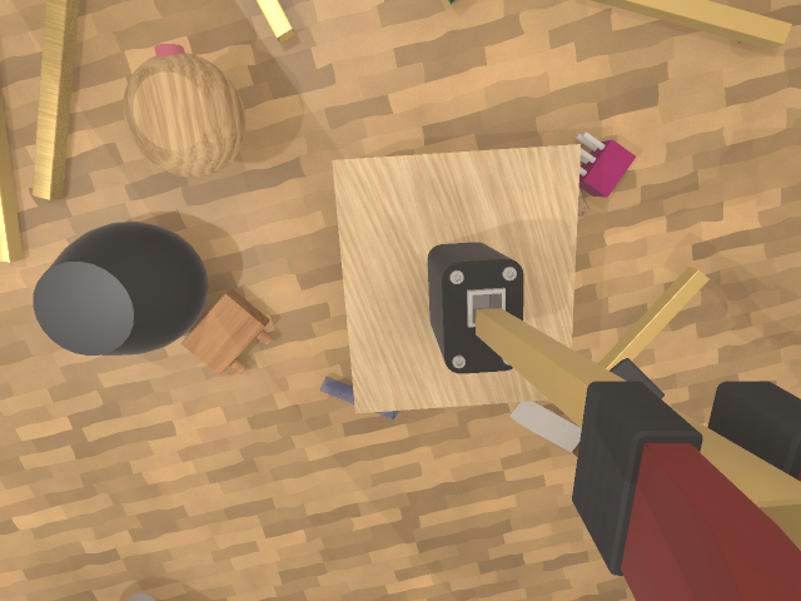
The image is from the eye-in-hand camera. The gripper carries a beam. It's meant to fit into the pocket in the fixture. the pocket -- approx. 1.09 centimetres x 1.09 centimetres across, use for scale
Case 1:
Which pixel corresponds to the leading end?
(488, 321)
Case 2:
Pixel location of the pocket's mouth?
(487, 308)
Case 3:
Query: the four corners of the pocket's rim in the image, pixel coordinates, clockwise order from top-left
(472, 295), (501, 293), (501, 321), (472, 323)
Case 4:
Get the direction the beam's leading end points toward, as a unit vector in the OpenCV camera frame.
[-0.10, -0.19, 0.98]
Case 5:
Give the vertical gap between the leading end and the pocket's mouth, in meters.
0.001
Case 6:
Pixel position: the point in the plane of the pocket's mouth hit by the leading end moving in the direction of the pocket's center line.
(488, 321)
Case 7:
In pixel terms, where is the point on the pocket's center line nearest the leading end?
(487, 309)
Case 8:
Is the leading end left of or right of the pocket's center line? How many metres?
0.001 m right
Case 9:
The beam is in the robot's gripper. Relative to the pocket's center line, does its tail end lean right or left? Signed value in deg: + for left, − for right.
-4
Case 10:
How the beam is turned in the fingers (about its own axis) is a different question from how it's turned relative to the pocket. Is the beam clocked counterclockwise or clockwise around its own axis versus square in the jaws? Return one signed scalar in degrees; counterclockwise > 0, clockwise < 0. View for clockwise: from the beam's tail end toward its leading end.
0
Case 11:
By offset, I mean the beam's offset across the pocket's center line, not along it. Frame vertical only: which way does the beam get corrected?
Toward the top
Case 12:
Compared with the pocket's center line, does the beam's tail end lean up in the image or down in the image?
up
